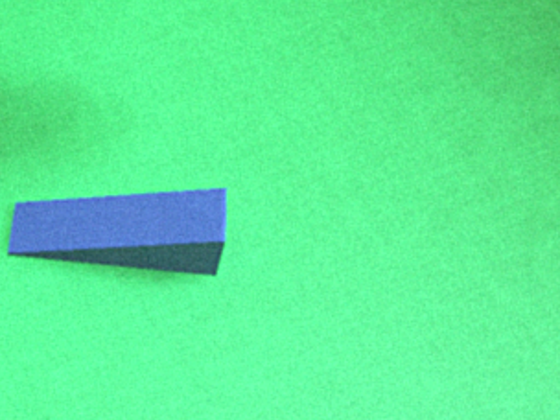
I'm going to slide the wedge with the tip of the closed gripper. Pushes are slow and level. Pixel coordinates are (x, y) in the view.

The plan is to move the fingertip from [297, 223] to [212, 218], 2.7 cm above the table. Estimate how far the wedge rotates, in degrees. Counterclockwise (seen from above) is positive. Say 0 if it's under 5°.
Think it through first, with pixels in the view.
In the view, it goes mostly left.
The center of mass is at [144, 230]. Projected to the push's height, it's at [146, 214].
The push's line passes through the center of mass.
Pushing left, through the center of mass, slides it with almost no turn.
Answer: 0
